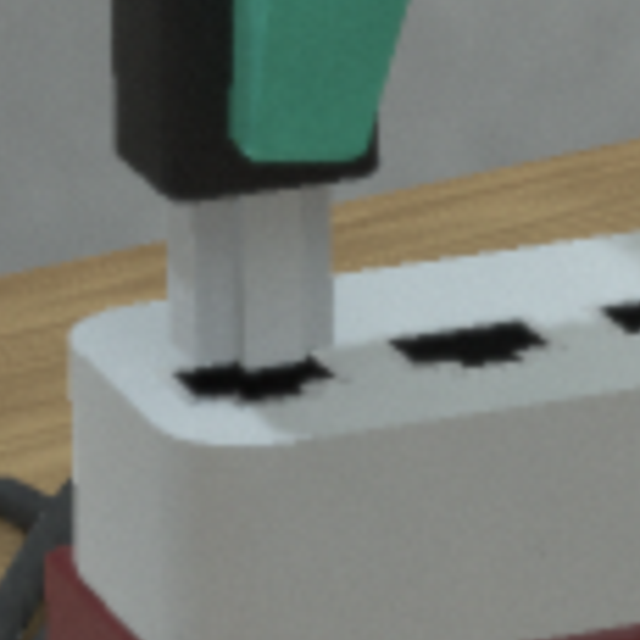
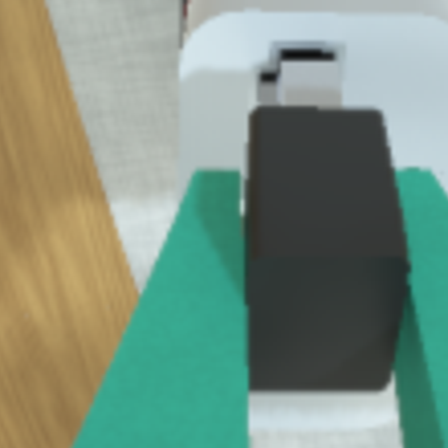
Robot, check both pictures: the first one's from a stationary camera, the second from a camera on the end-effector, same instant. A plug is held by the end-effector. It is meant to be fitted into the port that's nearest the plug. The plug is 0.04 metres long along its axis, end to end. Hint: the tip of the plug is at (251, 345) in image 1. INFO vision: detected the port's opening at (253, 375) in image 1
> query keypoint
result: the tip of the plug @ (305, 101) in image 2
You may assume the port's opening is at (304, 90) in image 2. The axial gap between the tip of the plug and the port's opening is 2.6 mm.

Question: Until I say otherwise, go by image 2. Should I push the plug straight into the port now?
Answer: Yes. It's lined up and straight, so push it straight in.
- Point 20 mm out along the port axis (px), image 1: (247, 138)
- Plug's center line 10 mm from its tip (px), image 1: (248, 227)
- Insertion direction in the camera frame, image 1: [0.01, 0.96, 0.27]
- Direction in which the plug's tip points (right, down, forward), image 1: [0.01, 0.96, 0.27]
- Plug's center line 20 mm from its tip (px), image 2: (313, 200)
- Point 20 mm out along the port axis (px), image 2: (312, 187)
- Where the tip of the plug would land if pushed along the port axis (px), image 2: (304, 90)
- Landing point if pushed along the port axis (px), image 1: (252, 375)
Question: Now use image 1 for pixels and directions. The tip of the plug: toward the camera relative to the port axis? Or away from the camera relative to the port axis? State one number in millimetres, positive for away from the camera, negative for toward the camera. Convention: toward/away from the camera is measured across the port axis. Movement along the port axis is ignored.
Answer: 0.0
